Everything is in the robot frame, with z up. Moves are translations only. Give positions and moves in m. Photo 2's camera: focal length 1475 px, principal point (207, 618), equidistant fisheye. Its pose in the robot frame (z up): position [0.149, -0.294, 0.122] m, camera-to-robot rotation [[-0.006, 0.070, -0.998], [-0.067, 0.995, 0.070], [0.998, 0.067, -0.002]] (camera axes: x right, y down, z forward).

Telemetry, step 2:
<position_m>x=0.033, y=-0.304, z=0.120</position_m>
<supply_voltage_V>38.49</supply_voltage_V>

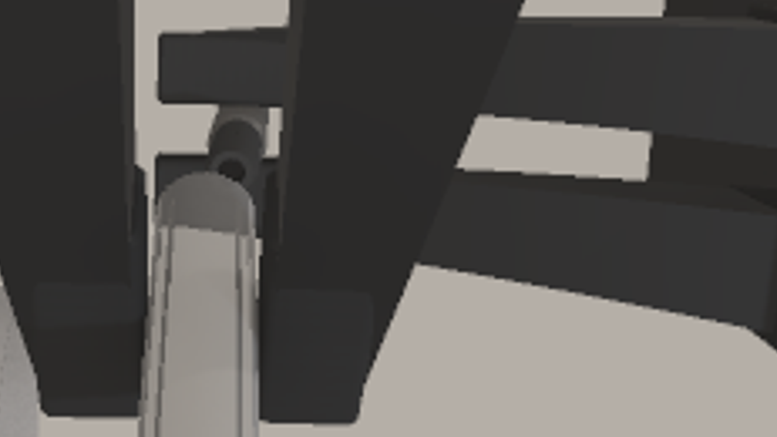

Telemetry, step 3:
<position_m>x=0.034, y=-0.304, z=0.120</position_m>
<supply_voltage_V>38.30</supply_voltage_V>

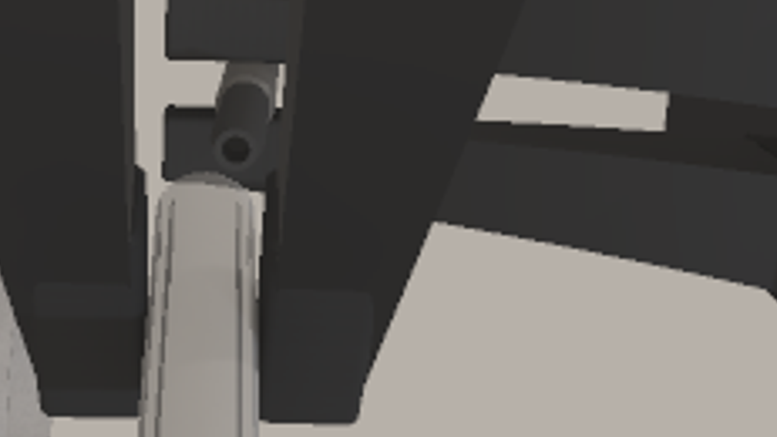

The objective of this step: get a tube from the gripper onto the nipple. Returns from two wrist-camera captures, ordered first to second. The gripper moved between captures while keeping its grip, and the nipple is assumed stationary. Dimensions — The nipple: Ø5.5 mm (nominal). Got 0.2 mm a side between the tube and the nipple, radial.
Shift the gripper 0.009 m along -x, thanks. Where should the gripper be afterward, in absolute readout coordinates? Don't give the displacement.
x=0.025, y=-0.304, z=0.120
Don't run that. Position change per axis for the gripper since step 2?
x=0.001, y=0.000, z=0.000
